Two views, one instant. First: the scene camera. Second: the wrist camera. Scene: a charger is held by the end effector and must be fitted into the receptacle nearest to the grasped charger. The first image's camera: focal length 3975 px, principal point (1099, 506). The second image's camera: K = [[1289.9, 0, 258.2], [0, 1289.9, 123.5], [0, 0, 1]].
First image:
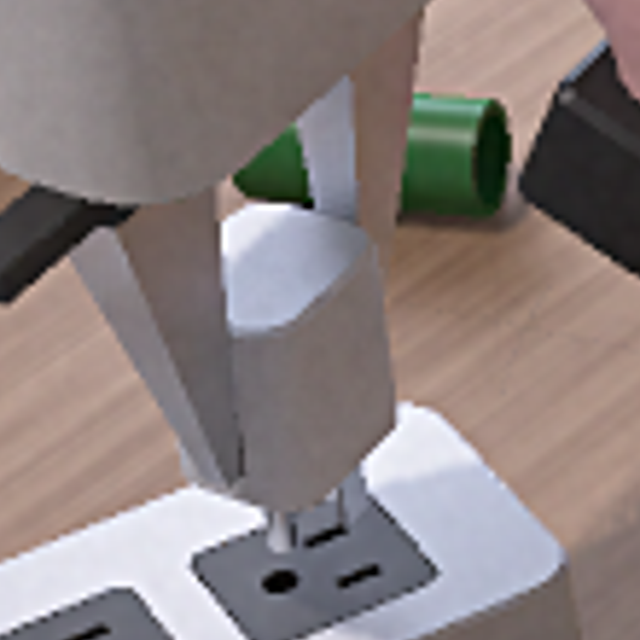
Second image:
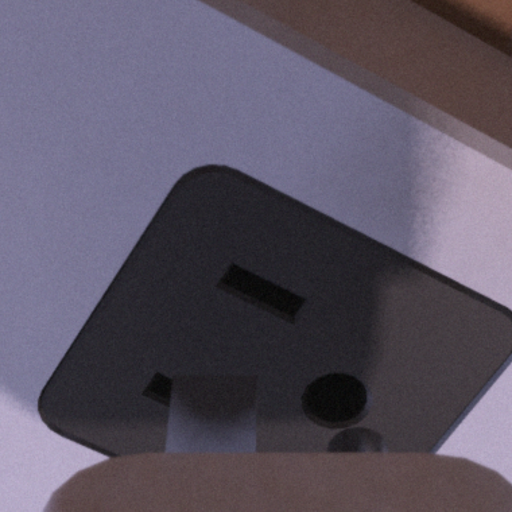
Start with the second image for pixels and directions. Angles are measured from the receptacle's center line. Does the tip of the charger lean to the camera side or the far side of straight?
It leans to the far side, by 2.6°.

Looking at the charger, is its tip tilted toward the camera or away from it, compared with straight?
away

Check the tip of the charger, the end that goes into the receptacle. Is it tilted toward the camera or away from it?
Away from it

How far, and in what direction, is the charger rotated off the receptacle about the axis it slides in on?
30.6 degrees counterclockwise
